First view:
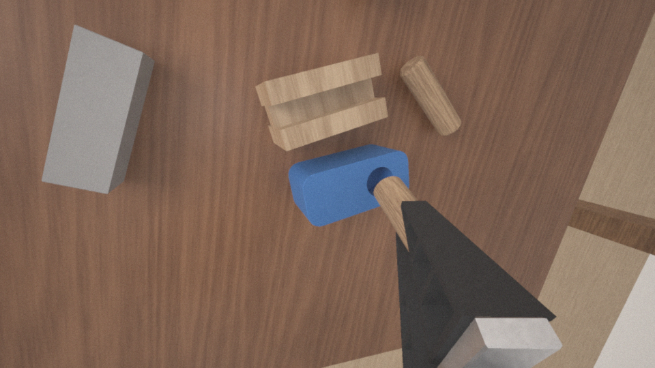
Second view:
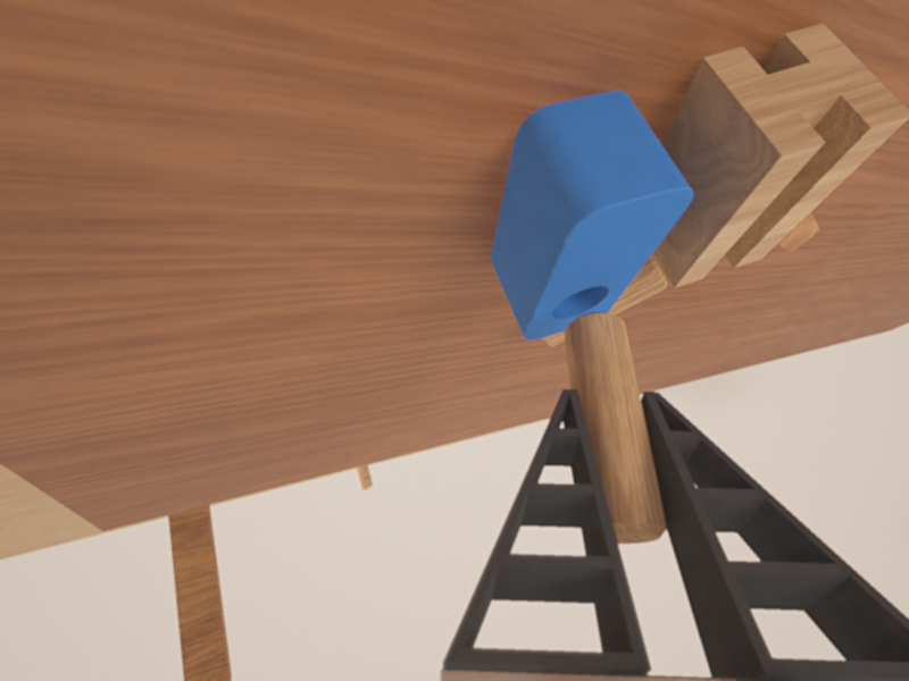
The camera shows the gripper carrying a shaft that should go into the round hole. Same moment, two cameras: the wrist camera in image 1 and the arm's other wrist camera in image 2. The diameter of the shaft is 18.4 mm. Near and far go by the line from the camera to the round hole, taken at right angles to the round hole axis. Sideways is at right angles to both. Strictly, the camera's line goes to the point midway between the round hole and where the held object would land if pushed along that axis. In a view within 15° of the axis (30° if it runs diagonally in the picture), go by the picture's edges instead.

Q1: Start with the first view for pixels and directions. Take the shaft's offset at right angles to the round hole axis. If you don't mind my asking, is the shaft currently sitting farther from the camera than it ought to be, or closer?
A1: closer
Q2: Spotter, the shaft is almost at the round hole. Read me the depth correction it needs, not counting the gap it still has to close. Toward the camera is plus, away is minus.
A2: -1 mm
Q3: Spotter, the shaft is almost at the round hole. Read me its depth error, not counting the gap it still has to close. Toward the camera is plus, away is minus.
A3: +1 mm
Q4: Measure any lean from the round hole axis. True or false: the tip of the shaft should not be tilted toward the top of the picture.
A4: True
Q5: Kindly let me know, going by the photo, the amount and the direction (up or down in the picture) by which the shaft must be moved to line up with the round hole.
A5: Up, 1 mm
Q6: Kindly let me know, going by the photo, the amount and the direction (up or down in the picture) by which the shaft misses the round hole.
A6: Down, 1 mm
